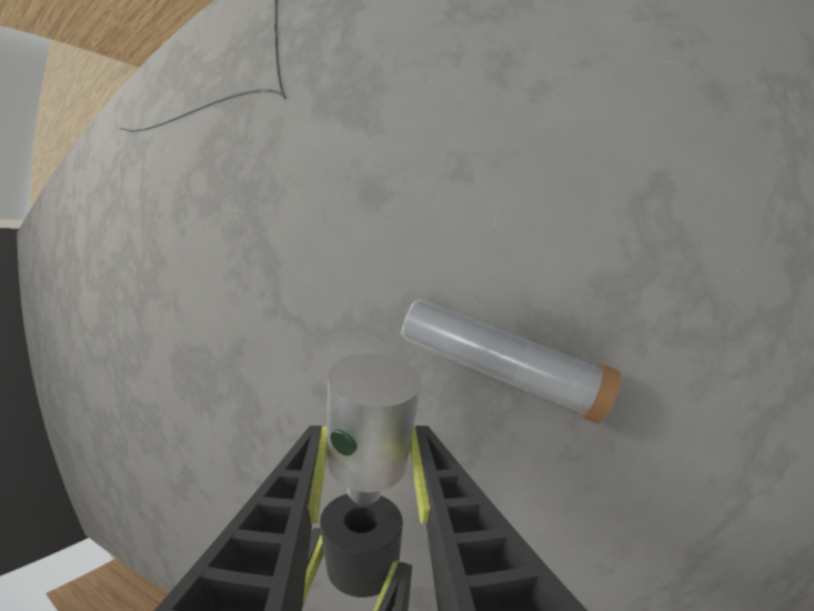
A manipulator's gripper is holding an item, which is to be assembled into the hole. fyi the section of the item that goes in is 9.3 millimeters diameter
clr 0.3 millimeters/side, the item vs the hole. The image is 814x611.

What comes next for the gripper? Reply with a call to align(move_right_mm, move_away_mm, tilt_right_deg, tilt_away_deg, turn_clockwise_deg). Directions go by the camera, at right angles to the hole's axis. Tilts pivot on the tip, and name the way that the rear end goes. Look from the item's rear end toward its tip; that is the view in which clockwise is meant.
align(-0.8, -2.9, -4, 4, 0)
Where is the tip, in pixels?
(363, 501)
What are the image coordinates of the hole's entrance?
(361, 520)
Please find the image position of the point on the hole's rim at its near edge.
(361, 533)
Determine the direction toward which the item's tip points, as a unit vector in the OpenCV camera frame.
[-0.07, 0.93, 0.36]
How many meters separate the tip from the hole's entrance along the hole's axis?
0.0050 m
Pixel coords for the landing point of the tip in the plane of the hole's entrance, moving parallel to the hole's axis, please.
(363, 512)
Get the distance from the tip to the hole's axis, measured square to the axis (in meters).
0.0030 m
